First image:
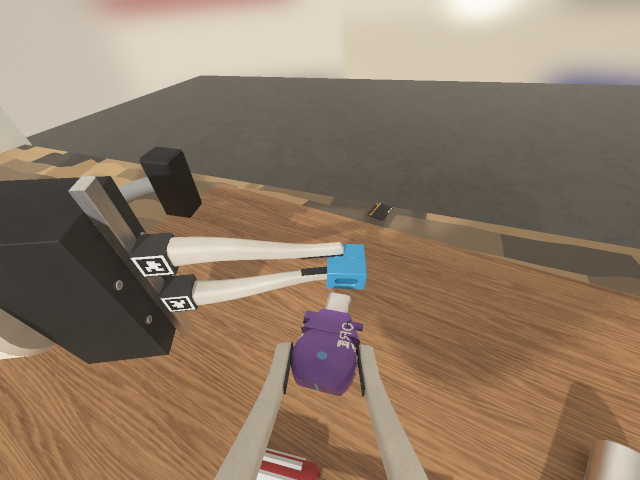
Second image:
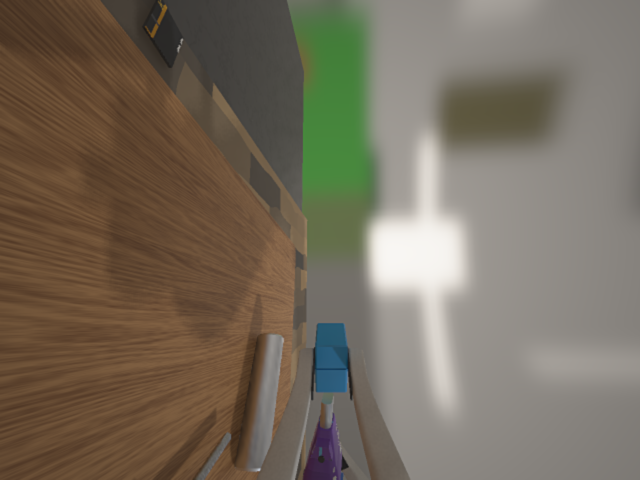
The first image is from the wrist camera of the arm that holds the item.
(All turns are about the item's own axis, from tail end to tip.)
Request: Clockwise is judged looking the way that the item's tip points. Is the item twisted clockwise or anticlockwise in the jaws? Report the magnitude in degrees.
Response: anticlockwise, 7 deg
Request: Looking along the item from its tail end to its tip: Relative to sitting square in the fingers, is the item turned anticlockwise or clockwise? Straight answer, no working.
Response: anticlockwise
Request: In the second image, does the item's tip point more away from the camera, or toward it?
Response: toward
